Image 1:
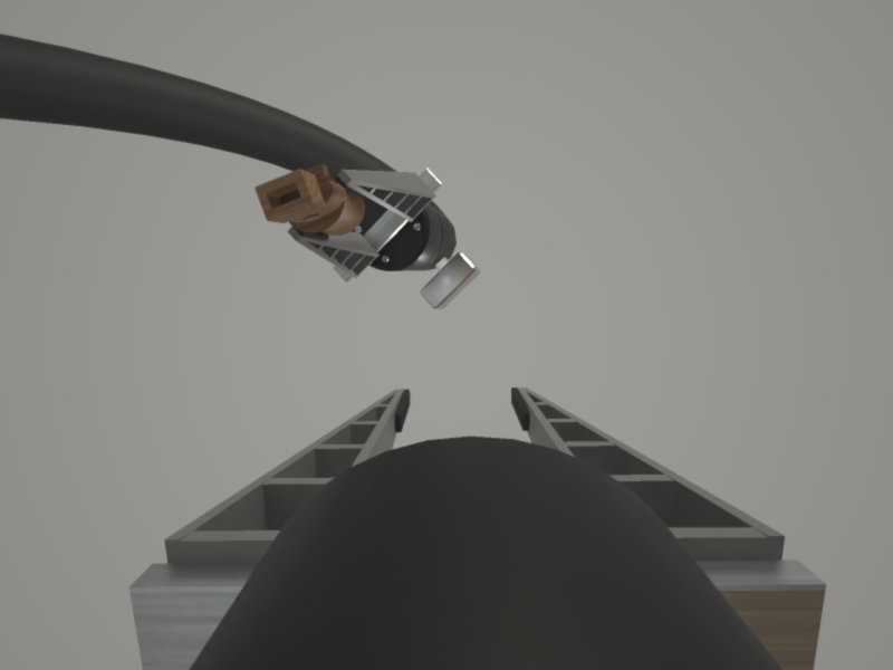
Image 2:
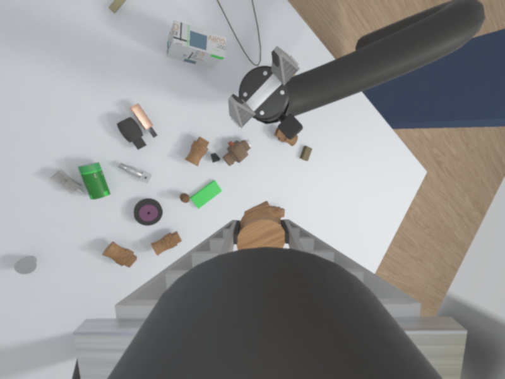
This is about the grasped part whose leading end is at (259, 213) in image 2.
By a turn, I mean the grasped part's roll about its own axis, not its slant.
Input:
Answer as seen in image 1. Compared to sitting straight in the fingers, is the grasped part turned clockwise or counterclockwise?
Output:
clockwise

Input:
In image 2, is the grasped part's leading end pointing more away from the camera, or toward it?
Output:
away
